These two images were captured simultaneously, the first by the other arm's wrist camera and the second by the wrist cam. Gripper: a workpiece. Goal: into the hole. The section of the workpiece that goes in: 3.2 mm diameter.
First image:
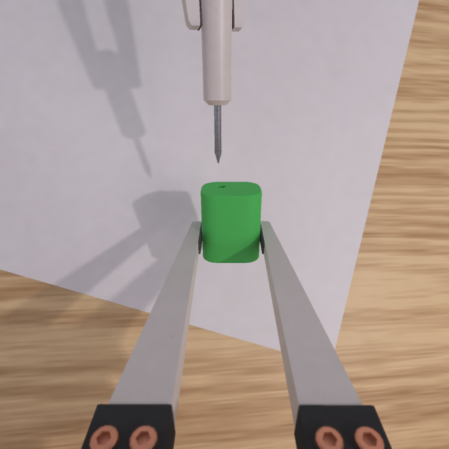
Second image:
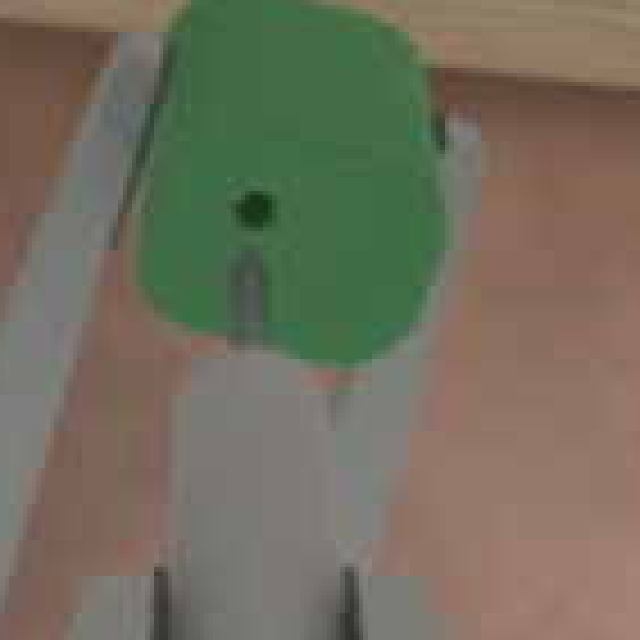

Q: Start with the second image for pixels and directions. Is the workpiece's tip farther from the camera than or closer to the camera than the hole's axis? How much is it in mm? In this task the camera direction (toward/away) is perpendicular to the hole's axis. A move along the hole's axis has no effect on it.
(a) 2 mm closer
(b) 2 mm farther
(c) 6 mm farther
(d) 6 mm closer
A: a

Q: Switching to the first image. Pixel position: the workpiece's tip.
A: [218, 163]

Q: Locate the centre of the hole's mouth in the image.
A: [221, 186]

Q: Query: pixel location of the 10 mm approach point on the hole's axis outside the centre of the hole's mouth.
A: [221, 165]

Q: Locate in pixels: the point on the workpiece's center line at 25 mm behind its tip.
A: [217, 105]

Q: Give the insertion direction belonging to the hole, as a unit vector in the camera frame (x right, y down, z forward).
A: [0.00, 0.92, 0.40]

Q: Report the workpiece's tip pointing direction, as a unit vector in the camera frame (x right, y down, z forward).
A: [0.00, 0.92, 0.40]

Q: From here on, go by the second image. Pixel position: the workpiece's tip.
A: [248, 246]

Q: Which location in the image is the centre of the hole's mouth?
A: [254, 212]

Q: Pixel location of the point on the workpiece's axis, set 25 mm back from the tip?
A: [250, 399]

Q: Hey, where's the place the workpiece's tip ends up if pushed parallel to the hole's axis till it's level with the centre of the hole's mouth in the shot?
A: [247, 191]

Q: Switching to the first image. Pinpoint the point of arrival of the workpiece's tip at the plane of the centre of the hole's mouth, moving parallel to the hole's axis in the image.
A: [218, 185]

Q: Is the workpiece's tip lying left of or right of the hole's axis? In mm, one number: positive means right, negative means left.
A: -1

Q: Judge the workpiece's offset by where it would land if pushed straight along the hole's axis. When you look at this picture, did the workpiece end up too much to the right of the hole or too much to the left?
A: left
